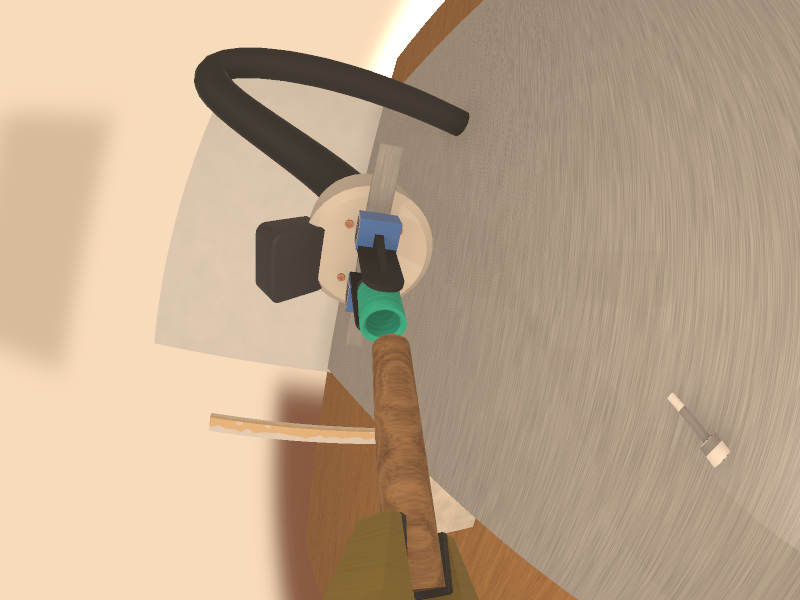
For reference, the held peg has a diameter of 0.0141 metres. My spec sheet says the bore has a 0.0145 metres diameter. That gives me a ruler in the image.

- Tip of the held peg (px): [391, 347]
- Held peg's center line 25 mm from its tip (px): [395, 402]
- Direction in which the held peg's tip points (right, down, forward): [-0.08, -0.59, 0.80]
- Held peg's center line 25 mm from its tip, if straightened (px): [400, 402]
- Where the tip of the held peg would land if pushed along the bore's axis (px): [386, 323]
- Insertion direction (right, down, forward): [-0.14, -0.59, 0.80]
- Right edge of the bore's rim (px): [400, 322]
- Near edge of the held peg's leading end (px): [388, 334]
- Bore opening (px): [383, 325]

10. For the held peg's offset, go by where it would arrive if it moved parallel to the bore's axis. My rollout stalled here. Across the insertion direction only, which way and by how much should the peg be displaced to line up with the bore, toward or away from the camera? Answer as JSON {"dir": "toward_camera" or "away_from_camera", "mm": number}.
{"dir": "away_from_camera", "mm": 1.1}

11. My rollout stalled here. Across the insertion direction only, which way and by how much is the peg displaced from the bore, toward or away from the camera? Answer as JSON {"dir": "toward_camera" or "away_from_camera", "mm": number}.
{"dir": "toward_camera", "mm": 1.1}

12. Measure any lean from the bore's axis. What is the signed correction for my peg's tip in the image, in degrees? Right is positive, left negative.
-3°
